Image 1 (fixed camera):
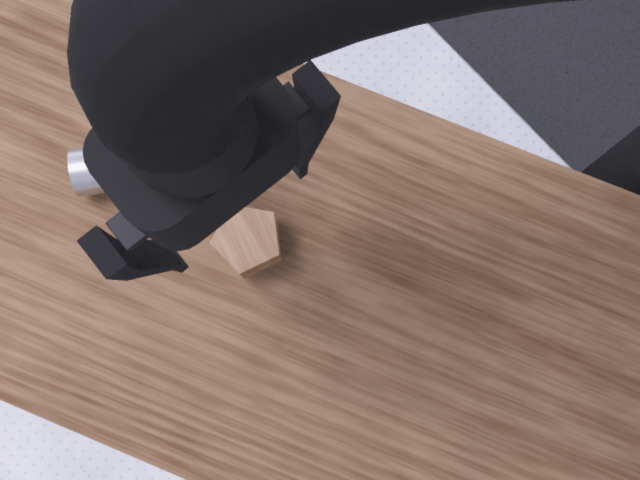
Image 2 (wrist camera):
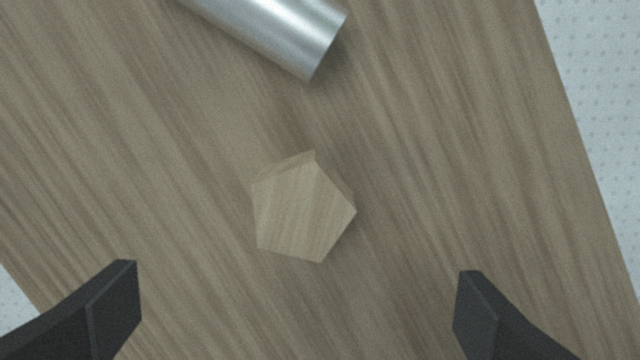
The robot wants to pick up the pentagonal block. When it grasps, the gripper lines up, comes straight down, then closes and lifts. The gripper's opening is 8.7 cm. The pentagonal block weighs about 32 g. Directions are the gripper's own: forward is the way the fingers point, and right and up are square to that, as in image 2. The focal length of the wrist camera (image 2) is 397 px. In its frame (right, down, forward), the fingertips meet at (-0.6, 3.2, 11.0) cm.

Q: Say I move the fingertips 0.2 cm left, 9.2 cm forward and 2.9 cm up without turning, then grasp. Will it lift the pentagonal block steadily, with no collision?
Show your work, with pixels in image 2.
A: Open fingertips: (215, 135) and (396, 141)
Their height above the table: 1.6 cm
Way in: clear.
The fingers overlap it by 1.8 cm from their tips.
They only catch its edge, so the first finger pushes it aside.
Answer: No

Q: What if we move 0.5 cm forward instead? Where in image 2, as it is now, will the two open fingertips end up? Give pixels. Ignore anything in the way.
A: (148, 280) and (448, 289)

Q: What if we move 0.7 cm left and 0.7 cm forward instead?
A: (127, 277) and (424, 286)

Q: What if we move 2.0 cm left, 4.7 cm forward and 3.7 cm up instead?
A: (134, 131) and (372, 139)

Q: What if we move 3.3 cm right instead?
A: (261, 293) and (575, 303)

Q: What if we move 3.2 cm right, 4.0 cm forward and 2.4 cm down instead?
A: (273, 293) and (497, 300)

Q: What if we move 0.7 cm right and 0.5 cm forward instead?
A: (173, 282) and (475, 291)
